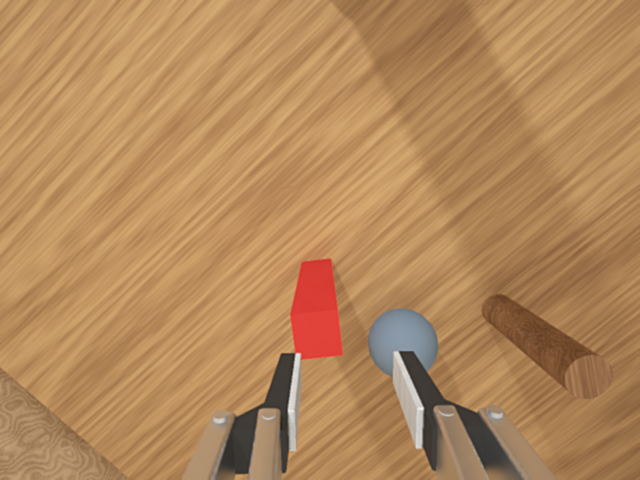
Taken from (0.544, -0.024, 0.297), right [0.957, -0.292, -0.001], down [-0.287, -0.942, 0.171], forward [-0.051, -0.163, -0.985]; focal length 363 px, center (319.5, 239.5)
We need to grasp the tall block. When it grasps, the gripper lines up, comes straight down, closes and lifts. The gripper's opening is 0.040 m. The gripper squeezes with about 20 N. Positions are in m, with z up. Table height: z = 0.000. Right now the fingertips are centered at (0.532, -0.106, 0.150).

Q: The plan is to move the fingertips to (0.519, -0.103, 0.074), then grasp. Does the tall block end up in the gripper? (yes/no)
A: yes

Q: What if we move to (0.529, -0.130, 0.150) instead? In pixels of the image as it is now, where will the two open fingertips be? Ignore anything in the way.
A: (313, 417) and (402, 416)

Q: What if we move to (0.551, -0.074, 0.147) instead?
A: (322, 287) and (415, 286)

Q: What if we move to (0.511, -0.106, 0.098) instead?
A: (272, 331) and (341, 330)
